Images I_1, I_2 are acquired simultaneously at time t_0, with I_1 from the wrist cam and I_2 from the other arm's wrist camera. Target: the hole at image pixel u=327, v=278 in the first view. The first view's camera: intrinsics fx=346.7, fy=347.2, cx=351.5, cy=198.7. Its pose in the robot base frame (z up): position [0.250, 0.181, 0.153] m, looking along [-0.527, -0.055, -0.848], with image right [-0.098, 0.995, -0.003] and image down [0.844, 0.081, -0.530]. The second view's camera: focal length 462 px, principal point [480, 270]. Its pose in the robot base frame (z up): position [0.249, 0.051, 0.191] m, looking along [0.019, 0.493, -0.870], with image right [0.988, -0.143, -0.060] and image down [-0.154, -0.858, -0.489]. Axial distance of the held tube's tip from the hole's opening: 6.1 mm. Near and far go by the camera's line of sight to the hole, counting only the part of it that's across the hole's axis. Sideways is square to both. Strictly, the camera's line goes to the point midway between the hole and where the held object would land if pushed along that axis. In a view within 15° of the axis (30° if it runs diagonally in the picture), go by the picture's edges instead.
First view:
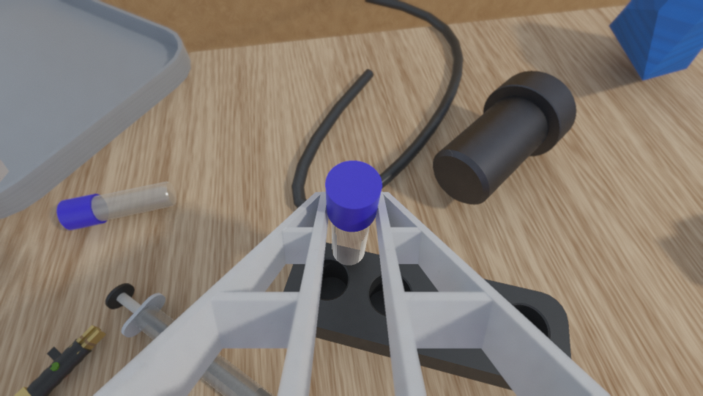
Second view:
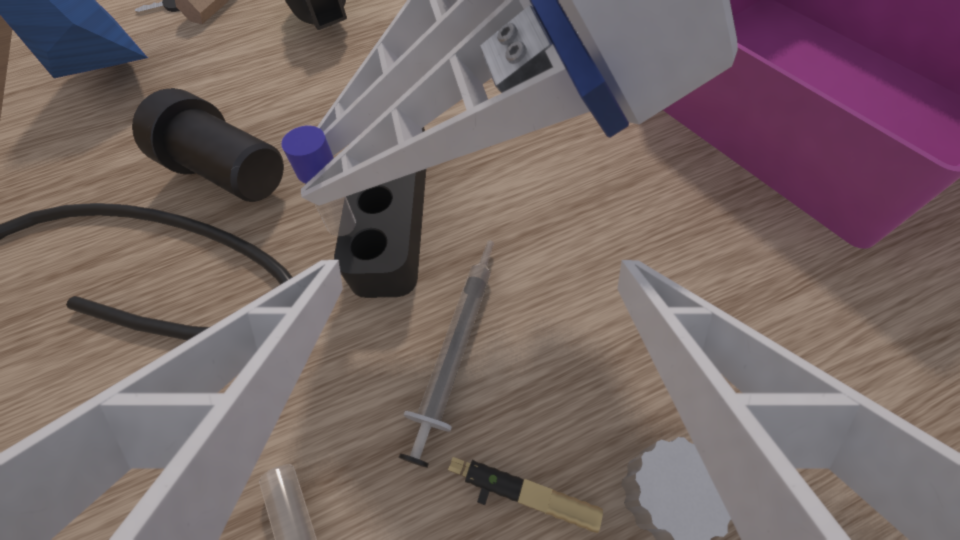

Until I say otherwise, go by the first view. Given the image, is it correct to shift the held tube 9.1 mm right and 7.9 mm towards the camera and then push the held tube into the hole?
Not yet. That move goes the wrong way. Swing the held tube's tail end 3 degrees away from the camera, pivoting on its tip. Shift the held tube 9.1 mm left and 7.9 mm towards the camera. Then push it straight in.
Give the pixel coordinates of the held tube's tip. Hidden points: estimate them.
[348, 250]
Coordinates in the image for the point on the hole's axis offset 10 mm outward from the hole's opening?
[325, 268]
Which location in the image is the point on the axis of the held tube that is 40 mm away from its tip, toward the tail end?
[352, 199]
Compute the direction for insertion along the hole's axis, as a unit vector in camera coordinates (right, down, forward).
[0.00, 0.53, 0.85]
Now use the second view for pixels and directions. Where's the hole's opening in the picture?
[368, 243]
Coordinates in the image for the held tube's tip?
[342, 225]
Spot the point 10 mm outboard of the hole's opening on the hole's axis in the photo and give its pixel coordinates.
[361, 230]
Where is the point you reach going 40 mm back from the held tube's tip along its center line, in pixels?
[311, 157]
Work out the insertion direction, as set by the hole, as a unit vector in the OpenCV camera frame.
[0.06, 0.49, 0.87]
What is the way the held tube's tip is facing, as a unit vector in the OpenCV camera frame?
[0.03, 0.53, 0.85]
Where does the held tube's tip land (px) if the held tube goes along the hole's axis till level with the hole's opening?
[346, 233]
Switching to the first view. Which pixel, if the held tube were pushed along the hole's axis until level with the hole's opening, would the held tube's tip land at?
[348, 256]
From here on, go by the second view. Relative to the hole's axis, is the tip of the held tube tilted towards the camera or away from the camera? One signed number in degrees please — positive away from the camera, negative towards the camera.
-1
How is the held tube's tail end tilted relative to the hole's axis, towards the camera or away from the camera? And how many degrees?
away, 1 degree
